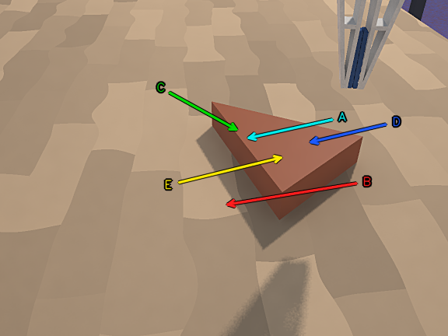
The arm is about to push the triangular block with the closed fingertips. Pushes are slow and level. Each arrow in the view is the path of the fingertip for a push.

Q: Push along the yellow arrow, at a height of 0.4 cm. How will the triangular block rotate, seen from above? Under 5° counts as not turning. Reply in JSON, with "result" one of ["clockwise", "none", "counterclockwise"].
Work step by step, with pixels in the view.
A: The push goes from [179, 182] to [280, 157].
In the view, it goes mostly right.
The center of mass is at [281, 151]. Projected to the push's height, it's at [280, 158].
The push's line passes through the center of mass.
Pushing right, through the center of mass, slides it with almost no turn.
Answer: {"result": "none"}
